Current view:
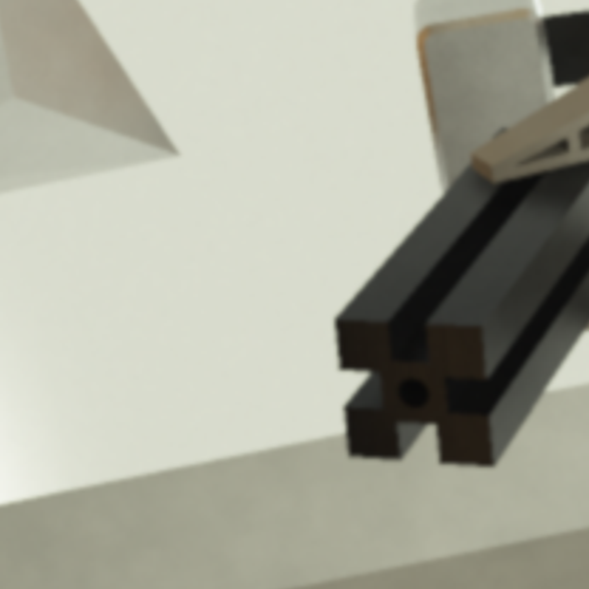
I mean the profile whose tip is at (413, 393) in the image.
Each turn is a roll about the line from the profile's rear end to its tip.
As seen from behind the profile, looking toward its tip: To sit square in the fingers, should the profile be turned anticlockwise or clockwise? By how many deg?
Clockwise, 3 deg
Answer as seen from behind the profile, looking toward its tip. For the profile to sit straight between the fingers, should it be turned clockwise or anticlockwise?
Clockwise
